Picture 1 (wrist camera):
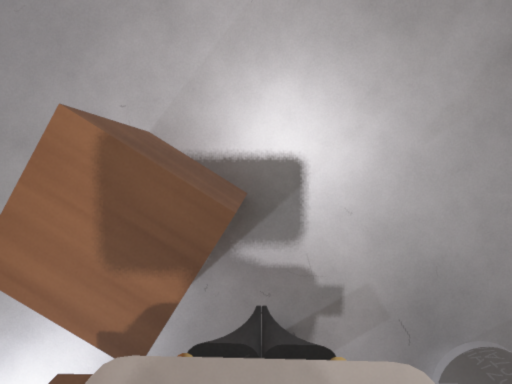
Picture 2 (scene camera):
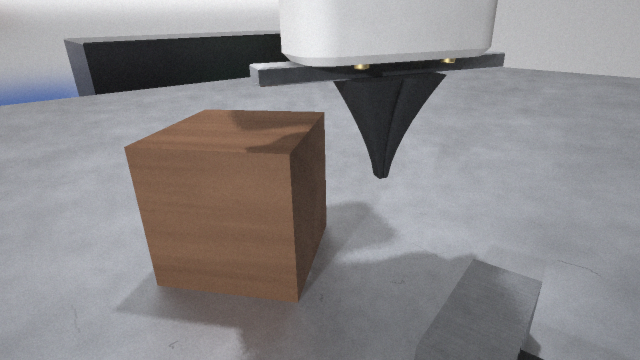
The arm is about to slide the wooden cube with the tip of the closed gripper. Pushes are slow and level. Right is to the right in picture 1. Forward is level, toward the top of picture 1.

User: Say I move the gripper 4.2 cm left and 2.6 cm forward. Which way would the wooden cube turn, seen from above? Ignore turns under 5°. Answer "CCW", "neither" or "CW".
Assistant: neither

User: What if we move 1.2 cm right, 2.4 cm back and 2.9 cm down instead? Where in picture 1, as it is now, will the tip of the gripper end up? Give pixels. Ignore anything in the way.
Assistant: [284, 324]

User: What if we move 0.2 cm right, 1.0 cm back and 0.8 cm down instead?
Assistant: [266, 322]

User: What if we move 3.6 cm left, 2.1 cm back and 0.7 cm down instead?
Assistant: [180, 346]

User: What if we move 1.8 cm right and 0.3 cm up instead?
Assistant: [306, 315]

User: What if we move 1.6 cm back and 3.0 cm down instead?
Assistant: [261, 309]

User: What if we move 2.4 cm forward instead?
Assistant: [261, 254]
